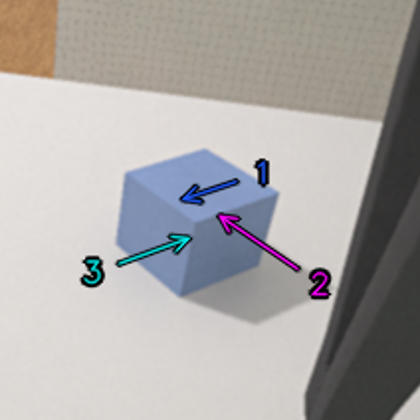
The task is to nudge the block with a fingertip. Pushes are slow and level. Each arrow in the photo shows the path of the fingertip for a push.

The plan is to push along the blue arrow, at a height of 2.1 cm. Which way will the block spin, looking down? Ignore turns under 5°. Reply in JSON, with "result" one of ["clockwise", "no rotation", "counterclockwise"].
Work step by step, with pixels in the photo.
The push goes from (236, 181) to (183, 199).
In the photo, it goes mostly left.
The center of mass is at (193, 219).
The push's line passes above the center of mass.
Pushing left, above the center of mass, turns it counterclockwise.
Answer: {"result": "counterclockwise"}
